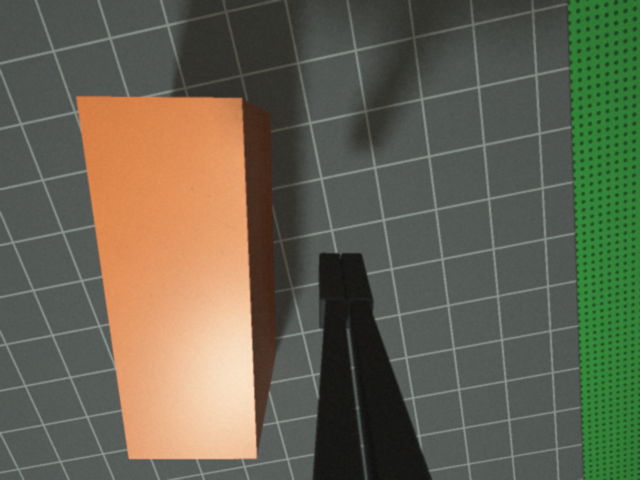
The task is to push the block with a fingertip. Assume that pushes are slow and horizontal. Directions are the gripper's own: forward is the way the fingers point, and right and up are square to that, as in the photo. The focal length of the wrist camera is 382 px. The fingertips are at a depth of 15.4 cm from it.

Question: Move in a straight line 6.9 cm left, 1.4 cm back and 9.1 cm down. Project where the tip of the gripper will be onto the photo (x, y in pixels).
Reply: (187, 454)

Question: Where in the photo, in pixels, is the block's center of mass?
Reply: (207, 266)

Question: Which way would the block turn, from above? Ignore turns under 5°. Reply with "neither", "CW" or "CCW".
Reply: CW

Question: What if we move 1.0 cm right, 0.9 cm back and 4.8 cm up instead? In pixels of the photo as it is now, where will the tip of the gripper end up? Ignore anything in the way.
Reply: (377, 148)

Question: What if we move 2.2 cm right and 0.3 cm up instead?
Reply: (395, 259)

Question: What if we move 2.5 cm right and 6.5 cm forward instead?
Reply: (378, 211)

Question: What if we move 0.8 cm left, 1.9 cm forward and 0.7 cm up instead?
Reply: (320, 231)
